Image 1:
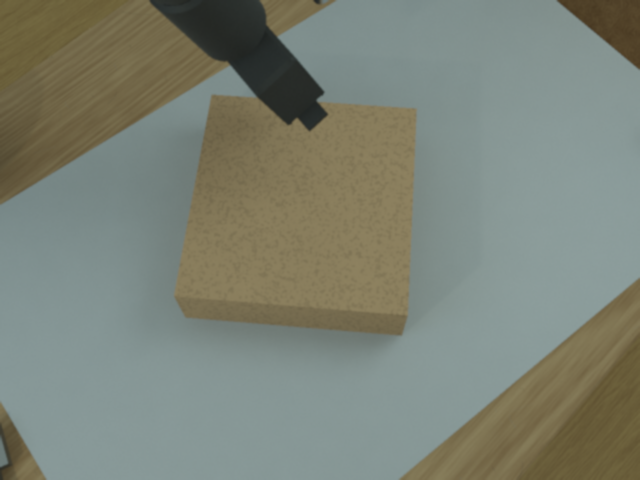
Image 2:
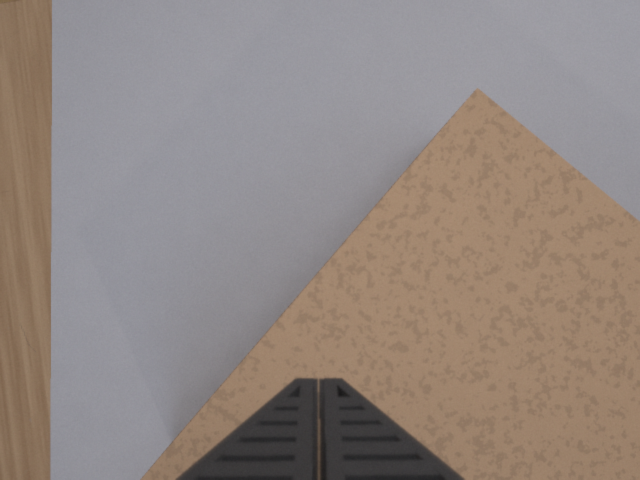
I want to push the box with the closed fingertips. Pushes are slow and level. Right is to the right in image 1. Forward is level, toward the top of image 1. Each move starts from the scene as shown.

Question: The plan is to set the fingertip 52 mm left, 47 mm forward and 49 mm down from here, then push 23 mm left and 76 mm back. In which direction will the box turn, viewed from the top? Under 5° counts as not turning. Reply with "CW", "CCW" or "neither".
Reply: CCW

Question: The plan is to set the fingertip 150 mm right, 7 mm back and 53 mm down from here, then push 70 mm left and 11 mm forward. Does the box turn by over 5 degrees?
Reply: Yes

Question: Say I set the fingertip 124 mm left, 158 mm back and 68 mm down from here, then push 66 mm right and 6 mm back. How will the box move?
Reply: It slides, and turns counterclockwise by about 10° (seen from above).

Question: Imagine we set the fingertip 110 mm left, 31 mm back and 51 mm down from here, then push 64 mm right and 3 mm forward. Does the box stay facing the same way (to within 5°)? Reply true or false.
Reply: false

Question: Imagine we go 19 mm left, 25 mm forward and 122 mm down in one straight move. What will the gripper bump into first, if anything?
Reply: The box

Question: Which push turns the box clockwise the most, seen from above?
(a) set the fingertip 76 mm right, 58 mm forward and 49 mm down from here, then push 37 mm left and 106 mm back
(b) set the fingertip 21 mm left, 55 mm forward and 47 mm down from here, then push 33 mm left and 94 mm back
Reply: (a)

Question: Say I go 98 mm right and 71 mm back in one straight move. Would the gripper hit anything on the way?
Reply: No
